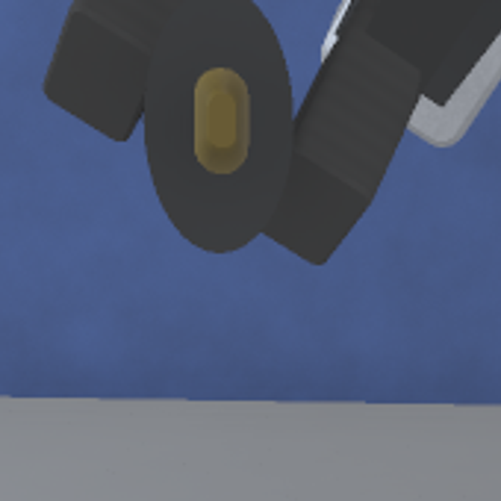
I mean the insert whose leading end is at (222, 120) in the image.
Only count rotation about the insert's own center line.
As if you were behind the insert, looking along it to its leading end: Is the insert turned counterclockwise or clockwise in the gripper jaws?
Clockwise
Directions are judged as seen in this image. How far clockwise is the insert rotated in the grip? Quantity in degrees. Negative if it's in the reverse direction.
-29
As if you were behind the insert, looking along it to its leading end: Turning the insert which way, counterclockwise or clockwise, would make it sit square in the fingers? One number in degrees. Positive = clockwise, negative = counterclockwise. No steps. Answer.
-29
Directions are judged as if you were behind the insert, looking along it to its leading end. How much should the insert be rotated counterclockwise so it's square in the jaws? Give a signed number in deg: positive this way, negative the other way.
29
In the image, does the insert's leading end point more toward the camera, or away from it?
Toward
